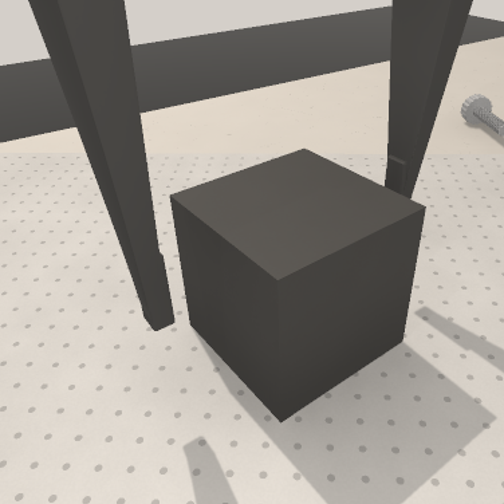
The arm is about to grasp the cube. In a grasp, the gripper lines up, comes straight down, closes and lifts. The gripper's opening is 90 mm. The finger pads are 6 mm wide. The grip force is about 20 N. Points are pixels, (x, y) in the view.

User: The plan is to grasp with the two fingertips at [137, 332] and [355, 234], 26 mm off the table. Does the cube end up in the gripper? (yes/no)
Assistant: yes
